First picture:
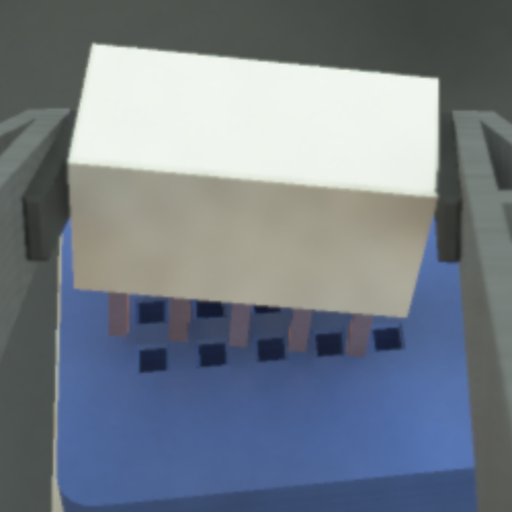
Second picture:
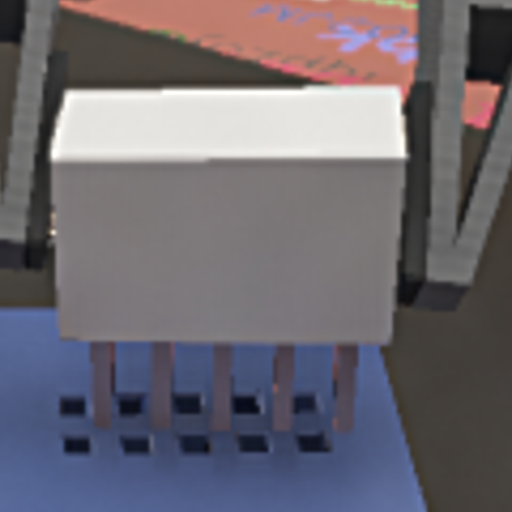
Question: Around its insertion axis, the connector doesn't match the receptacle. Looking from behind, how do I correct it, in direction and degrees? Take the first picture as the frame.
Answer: Counter-clockwise by 8.7°
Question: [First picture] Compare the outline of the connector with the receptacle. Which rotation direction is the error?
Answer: Clockwise
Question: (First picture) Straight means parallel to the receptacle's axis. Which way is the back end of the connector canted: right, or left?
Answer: It's canted right.
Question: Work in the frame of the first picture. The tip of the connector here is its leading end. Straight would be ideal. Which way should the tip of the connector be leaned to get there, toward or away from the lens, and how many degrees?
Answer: Toward the lens, 5.7°
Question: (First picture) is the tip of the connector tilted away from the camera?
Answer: yes
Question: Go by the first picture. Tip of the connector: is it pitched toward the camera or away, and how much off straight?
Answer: Away, 5.7°
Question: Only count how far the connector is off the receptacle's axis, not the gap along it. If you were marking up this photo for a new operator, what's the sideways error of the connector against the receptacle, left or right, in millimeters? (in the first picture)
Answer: Left, 2 mm
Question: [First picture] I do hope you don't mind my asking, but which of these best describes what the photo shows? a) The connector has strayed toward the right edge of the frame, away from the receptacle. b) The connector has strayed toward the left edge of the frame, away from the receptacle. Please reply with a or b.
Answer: b
